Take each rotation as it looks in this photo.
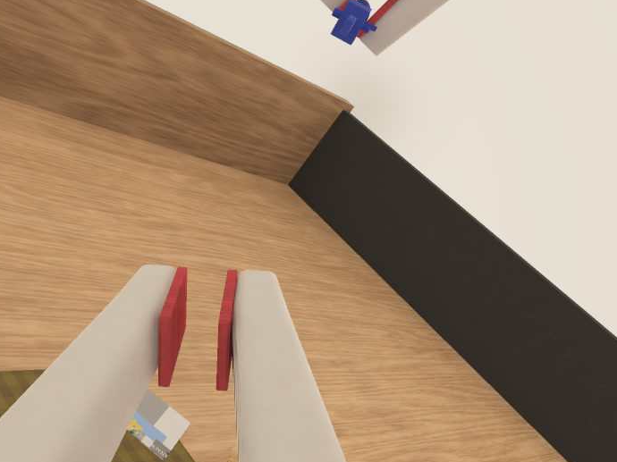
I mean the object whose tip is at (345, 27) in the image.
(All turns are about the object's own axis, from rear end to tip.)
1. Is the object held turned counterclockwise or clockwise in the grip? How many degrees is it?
Counterclockwise, 16.1°
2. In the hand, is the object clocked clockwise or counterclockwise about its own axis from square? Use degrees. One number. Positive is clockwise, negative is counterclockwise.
-16.1
